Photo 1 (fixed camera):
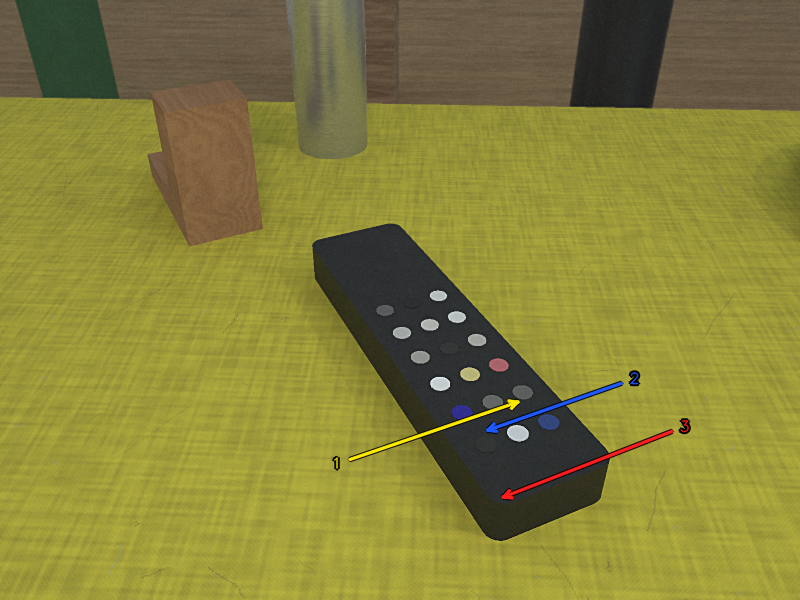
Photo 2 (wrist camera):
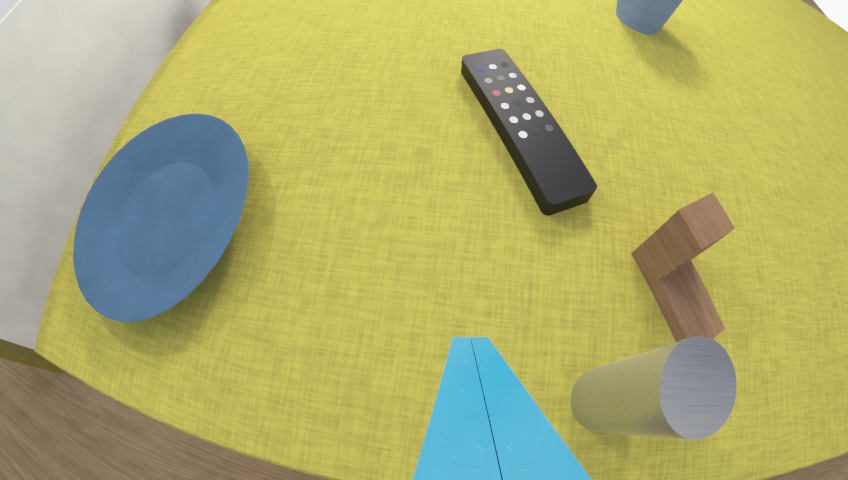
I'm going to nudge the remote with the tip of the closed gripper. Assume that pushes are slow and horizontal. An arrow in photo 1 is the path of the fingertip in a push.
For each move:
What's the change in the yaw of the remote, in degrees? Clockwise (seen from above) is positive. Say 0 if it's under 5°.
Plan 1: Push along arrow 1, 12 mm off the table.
-28
